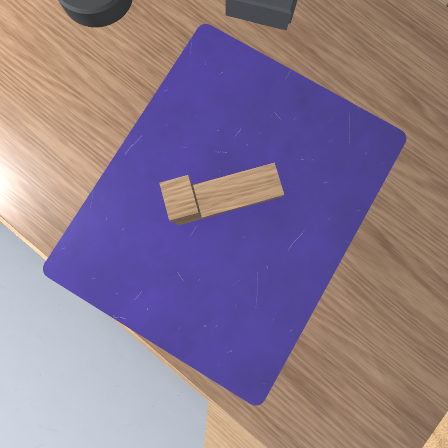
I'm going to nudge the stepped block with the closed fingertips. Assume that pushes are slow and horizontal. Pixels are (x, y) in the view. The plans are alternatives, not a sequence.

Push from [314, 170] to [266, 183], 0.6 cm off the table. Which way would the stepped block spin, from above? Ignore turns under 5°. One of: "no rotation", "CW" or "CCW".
no rotation

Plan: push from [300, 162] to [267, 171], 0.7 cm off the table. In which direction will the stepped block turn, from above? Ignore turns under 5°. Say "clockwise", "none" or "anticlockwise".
none

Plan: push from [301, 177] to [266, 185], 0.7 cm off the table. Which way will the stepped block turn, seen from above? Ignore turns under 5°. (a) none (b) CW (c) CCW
a
